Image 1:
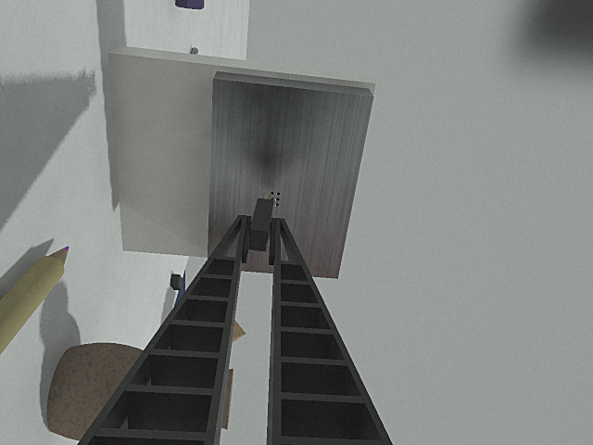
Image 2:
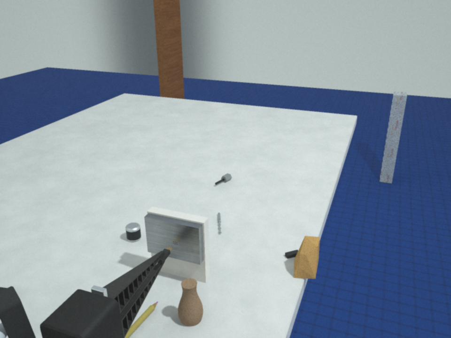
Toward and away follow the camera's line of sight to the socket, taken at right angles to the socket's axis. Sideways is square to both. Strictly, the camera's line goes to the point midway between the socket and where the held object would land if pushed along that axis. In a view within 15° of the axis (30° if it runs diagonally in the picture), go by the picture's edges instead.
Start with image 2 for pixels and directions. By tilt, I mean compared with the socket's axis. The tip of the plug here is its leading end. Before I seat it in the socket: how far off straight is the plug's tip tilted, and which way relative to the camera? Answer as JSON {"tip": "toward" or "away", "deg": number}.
{"tip": "toward", "deg": 3}
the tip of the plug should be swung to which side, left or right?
right
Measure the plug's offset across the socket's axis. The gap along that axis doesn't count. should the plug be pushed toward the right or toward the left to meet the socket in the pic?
toward the right
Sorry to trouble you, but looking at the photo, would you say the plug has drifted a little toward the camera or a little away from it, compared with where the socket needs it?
away
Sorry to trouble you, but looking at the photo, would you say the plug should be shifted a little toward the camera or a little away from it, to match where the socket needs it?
toward
